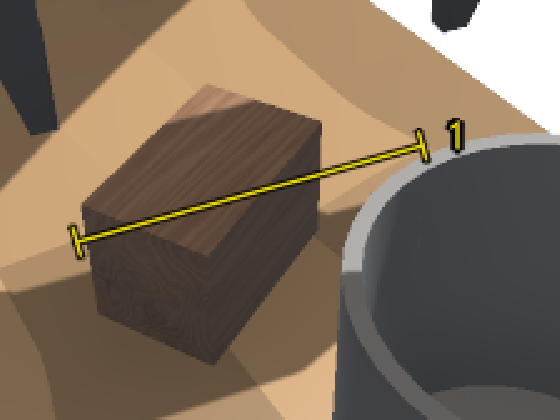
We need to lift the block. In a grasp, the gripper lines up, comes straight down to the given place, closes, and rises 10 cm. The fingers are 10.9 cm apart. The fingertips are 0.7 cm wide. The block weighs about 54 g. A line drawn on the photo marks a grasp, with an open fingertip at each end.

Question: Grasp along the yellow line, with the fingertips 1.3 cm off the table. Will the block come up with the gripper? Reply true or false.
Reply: false
